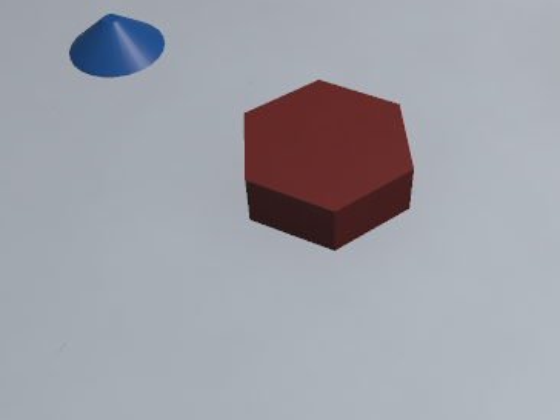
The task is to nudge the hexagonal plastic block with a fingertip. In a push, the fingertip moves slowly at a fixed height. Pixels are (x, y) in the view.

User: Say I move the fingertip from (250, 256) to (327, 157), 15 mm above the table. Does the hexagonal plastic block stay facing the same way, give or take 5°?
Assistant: Yes
